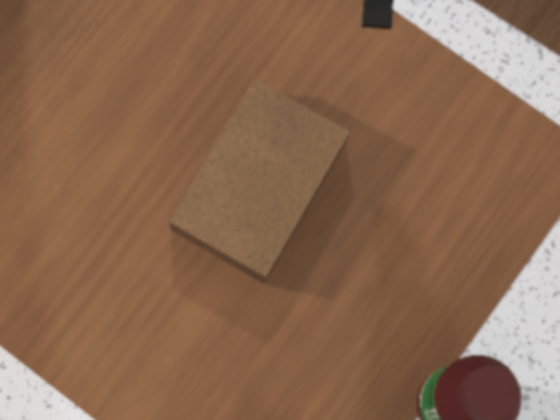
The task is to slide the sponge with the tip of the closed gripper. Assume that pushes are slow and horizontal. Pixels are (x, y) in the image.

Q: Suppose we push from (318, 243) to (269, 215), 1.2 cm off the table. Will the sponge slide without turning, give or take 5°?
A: No.
